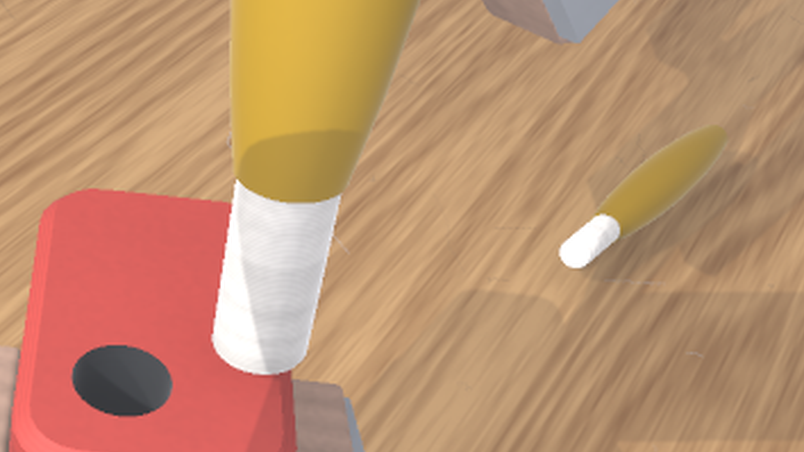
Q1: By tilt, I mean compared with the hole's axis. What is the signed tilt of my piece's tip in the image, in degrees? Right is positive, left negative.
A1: 4°
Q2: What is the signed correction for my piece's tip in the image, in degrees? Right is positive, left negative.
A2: -4°
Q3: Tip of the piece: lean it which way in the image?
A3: Left
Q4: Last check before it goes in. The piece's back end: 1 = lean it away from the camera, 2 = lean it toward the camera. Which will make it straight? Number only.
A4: 2
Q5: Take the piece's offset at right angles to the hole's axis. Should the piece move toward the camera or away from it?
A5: toward
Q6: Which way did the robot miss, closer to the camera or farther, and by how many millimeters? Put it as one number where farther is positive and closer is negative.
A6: +5.7 mm
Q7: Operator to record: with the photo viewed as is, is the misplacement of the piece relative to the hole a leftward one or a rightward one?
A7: Rightward
